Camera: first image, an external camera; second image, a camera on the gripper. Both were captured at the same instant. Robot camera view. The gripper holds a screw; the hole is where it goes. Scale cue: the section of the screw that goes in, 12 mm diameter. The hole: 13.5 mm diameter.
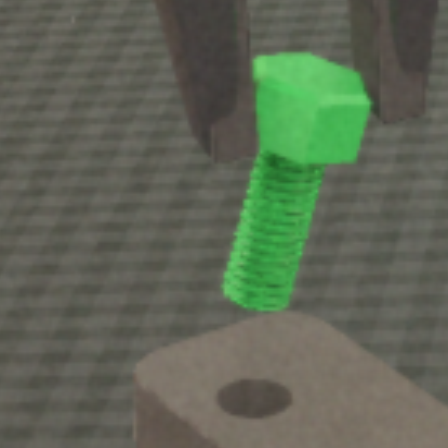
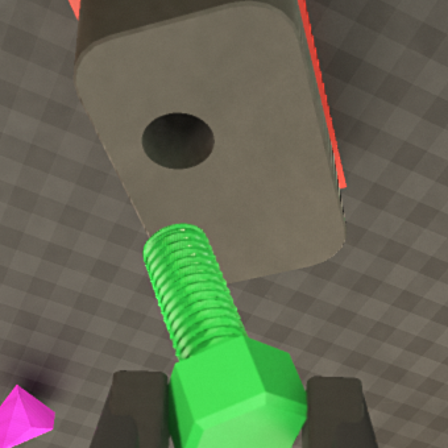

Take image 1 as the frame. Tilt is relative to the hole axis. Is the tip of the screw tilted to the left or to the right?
The tip is tilted to the left.
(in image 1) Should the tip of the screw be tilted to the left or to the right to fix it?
The tip should be tilted to the right.
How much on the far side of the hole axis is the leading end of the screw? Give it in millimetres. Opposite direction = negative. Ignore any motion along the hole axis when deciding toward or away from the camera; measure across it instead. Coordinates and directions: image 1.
-4.2
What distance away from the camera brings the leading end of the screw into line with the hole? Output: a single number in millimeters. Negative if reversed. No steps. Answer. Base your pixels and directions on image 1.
4.2
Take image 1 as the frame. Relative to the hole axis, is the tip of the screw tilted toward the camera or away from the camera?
Toward
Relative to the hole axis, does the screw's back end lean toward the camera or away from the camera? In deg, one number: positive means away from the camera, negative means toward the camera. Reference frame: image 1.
5
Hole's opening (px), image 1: [254, 398]
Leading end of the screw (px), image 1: [254, 296]
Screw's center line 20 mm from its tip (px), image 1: [283, 190]
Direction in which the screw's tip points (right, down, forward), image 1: [-0.18, 0.87, 0.45]
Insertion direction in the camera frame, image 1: [0.07, 0.86, 0.50]
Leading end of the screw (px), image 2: [174, 246]
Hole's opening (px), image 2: [178, 141]
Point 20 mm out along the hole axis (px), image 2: [179, 219]
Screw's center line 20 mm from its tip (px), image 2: [207, 333]
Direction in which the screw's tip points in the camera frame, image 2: [-0.30, -0.76, 0.57]
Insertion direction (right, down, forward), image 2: [-0.05, -0.80, 0.60]
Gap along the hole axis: 22.5 mm
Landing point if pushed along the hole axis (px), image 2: [173, 158]
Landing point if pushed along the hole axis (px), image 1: [255, 410]
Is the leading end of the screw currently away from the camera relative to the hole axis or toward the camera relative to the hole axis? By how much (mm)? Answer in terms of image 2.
4.1 mm away
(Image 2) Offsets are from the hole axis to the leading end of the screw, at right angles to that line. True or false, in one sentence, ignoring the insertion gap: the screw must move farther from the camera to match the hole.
False, it must not move farther from the camera.
